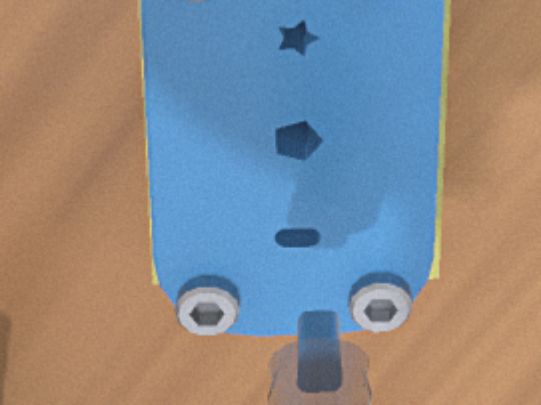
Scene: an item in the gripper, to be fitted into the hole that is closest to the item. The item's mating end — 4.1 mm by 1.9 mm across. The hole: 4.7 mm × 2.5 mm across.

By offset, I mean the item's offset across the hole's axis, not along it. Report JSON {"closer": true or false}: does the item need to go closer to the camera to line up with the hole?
{"closer": true}

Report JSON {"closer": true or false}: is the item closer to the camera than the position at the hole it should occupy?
{"closer": false}

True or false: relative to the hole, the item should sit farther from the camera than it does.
False

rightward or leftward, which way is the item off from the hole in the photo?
rightward

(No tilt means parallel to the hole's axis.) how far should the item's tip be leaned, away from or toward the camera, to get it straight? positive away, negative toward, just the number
-15°
